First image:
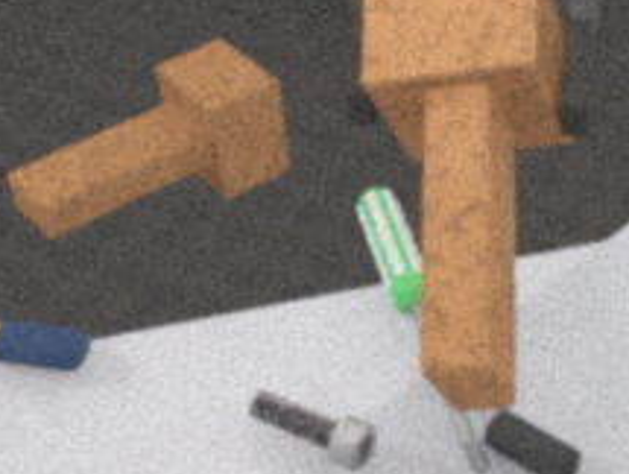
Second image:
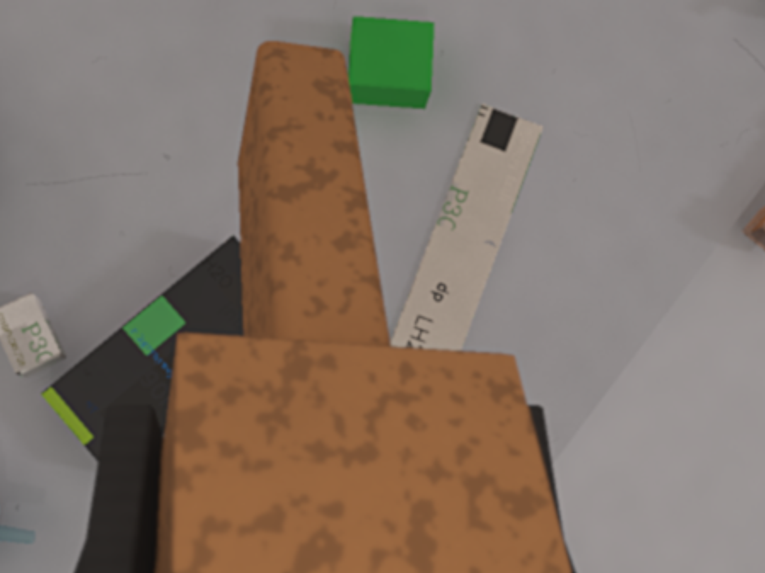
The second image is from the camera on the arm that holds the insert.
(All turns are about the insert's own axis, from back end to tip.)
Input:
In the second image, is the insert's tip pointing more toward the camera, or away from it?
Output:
away
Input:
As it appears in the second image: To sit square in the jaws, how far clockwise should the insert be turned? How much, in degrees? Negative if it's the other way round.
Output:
-12.1
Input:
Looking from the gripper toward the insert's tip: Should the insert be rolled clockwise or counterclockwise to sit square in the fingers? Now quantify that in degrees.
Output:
counterclockwise, 12.1°
